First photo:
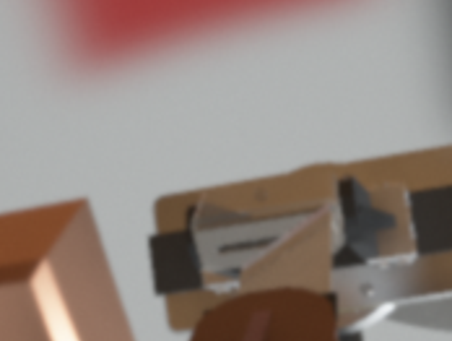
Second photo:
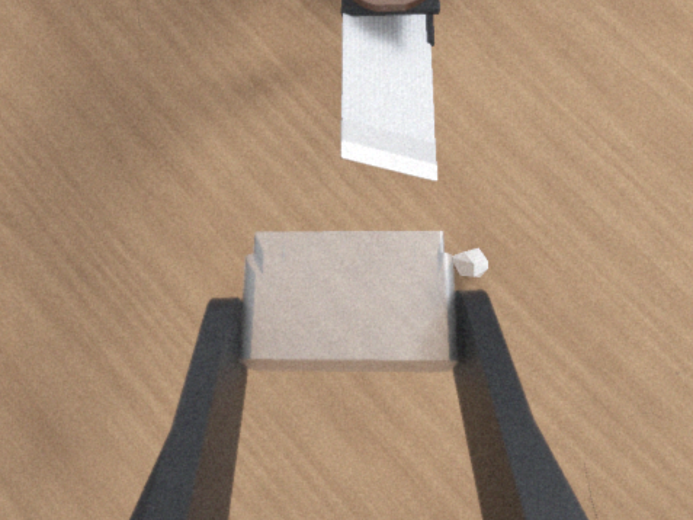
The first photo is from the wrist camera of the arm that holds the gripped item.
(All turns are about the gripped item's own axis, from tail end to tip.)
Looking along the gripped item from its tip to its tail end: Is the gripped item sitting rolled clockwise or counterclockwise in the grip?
Clockwise
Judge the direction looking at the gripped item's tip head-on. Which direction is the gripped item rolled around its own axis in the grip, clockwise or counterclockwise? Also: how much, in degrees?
28° clockwise
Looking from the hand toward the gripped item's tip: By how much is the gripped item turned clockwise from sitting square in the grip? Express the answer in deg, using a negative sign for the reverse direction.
-28
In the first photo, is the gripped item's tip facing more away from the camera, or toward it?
Away
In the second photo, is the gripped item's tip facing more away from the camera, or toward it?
Toward
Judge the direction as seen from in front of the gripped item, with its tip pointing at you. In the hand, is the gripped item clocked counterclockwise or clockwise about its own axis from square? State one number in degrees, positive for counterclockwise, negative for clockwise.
-28
